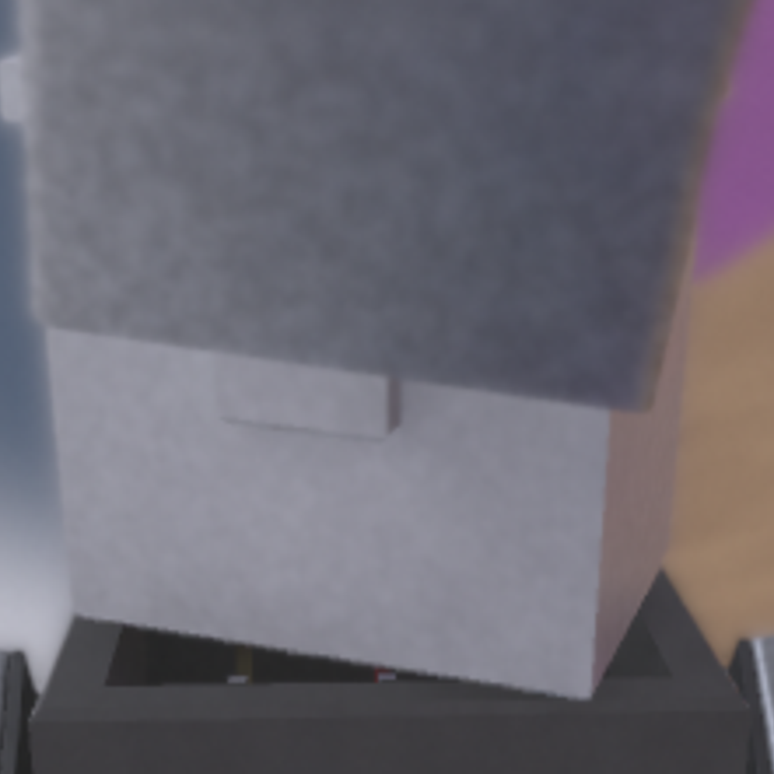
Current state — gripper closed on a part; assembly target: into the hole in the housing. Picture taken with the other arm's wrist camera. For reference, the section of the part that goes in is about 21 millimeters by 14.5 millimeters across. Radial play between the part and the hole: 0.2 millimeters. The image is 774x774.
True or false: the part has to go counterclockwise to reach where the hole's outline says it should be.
True.
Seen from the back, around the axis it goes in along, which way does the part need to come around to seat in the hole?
Counterclockwise
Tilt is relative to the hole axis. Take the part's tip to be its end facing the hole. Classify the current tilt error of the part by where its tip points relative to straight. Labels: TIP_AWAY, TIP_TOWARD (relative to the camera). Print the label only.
TIP_AWAY
